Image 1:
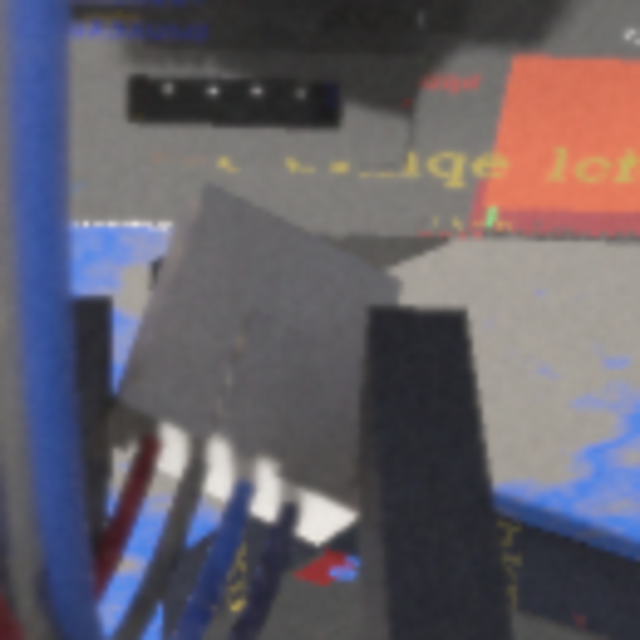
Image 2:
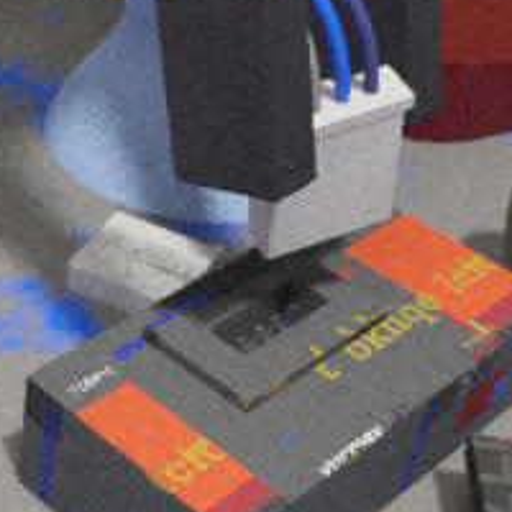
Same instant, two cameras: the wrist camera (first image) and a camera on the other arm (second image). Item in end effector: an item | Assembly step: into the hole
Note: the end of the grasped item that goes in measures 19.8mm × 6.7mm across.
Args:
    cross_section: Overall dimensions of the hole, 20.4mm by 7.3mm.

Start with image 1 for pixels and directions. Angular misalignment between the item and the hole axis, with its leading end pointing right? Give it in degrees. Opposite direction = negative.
14
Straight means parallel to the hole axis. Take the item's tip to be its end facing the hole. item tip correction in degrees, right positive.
-14
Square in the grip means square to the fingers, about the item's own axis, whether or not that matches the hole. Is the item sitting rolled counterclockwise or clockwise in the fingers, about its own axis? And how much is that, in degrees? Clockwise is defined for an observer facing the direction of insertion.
24° clockwise
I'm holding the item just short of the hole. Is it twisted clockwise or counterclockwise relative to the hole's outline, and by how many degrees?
Clockwise, 24 degrees.
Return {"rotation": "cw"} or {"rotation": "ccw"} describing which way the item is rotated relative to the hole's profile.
{"rotation": "cw"}
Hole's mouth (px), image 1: (235, 103)
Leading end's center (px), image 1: (291, 246)
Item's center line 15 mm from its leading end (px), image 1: (247, 392)
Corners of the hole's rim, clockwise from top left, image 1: (124, 74), (347, 81), (342, 131), (126, 123)
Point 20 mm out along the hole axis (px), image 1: (227, 285)
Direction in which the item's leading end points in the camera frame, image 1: [0.25, -0.71, 0.66]
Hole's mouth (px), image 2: (269, 315)
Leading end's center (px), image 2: (318, 225)
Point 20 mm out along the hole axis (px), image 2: (295, 207)
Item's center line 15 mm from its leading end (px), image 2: (324, 148)
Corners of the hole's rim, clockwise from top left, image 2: (207, 330), (293, 277), (330, 300), (244, 355)
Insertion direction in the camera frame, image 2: [-0.04, 0.75, 0.67]
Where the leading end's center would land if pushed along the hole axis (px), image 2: (297, 304)
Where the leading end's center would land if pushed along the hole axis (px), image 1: (293, 112)
